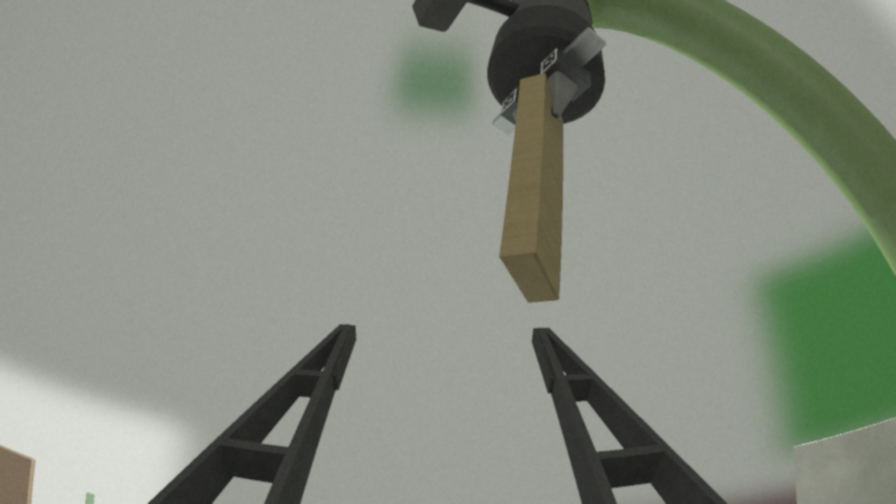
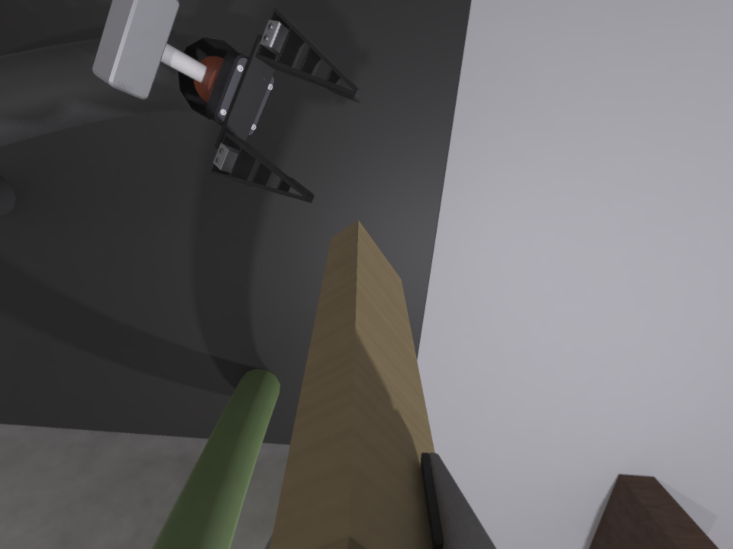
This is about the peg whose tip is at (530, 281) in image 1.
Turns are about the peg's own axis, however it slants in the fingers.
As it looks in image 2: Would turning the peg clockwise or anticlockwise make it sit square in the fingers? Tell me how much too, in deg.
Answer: 32 degrees clockwise

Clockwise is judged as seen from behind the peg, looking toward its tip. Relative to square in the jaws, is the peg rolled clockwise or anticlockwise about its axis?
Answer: Anticlockwise

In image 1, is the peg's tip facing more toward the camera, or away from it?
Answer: Toward
